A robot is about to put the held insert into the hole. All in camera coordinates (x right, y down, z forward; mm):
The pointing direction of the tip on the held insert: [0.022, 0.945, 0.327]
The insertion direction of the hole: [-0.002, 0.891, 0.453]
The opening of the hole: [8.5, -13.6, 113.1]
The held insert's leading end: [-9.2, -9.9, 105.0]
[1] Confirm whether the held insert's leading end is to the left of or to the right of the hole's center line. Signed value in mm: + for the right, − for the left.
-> -18

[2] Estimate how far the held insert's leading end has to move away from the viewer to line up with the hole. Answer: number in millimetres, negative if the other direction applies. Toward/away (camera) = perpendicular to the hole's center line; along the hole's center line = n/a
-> 9

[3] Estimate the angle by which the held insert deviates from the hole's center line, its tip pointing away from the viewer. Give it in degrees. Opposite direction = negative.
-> -8

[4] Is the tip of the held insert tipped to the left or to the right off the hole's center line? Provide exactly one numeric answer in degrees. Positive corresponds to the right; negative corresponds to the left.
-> 1
